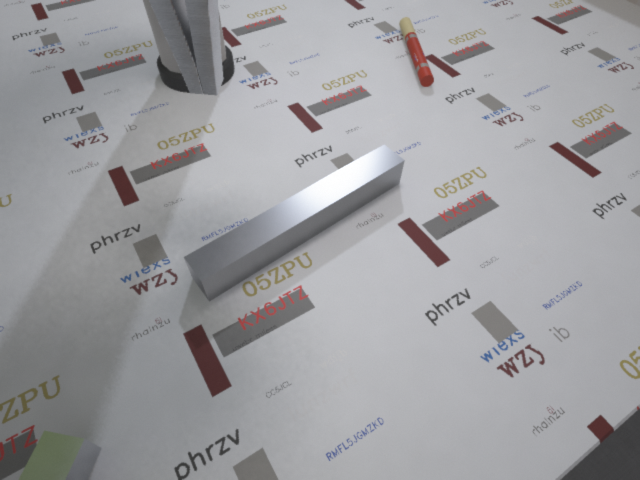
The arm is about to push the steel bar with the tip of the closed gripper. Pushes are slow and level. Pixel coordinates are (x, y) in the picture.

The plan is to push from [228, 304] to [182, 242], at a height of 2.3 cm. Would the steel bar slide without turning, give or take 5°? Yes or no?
No
